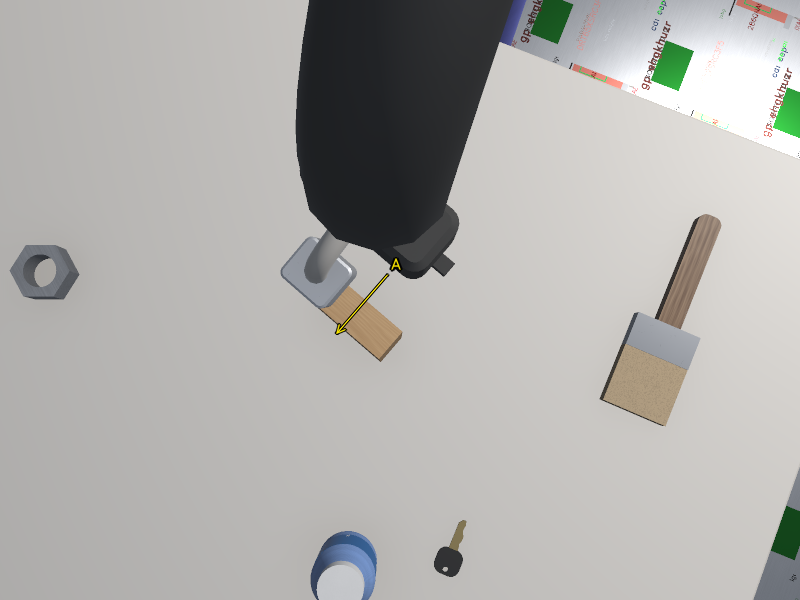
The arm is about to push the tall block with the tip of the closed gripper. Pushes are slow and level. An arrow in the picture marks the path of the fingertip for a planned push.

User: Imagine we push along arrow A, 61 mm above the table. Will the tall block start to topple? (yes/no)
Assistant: yes
